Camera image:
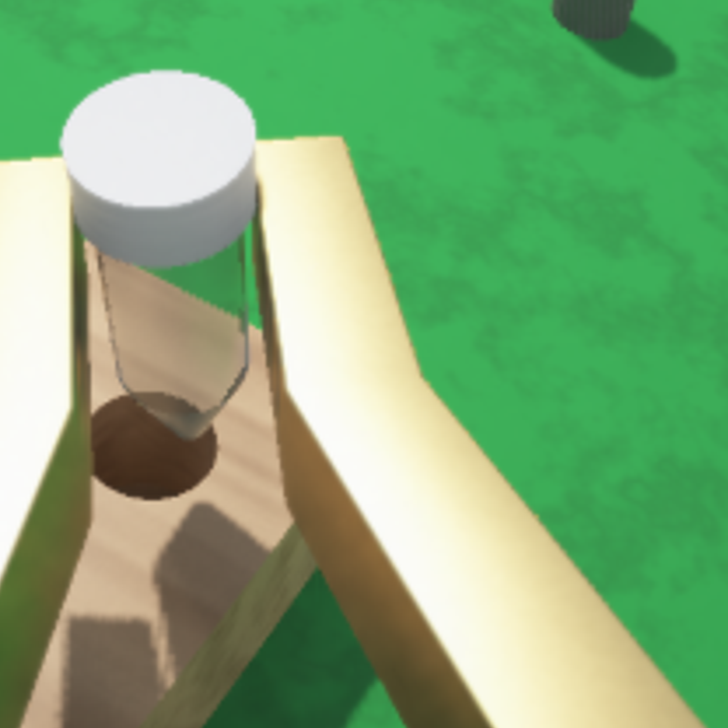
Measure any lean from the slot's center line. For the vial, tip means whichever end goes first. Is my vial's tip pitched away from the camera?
Yes.

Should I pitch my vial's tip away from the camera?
No.

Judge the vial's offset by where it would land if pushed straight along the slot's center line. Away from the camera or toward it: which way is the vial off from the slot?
toward

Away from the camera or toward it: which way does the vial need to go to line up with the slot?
away

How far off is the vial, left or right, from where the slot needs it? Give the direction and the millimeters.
4.3 mm right

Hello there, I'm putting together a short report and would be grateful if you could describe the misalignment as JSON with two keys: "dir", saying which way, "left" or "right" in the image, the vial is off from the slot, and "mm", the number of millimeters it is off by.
{"dir": "right", "mm": 4.3}

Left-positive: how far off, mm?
-4.3 mm

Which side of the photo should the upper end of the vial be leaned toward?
The right.

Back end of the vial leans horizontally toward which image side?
Left
